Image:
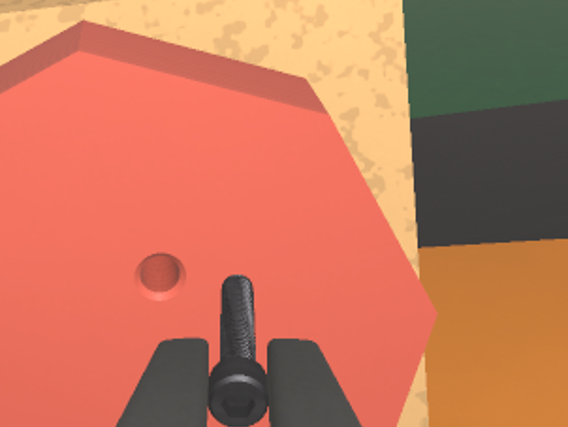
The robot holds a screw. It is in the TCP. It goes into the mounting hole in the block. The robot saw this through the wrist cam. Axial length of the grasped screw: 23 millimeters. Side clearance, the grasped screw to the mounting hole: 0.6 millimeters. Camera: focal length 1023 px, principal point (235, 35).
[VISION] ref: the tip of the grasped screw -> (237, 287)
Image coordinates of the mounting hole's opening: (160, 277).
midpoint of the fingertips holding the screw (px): (238, 359)
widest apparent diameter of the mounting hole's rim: 40 px
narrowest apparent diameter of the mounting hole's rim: 36 px
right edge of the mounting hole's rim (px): (180, 273)
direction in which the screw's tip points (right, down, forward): [0.00, -0.27, 0.96]
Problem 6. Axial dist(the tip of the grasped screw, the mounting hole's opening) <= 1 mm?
no
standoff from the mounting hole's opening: 8 mm
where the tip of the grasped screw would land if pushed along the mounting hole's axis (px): (230, 259)
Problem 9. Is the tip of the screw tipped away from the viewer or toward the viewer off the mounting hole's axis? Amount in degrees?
1 degree toward
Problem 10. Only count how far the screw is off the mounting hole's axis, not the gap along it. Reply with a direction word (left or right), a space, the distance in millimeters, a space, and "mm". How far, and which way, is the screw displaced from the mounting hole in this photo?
right 9 mm
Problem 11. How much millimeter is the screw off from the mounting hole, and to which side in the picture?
9 mm to the right
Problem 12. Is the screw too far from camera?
No
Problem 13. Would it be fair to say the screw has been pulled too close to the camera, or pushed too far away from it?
pulled
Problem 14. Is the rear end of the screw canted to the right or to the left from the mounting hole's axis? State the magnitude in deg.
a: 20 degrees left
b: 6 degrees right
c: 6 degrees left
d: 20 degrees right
c
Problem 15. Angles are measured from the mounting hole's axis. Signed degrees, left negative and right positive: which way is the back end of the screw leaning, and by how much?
-6°
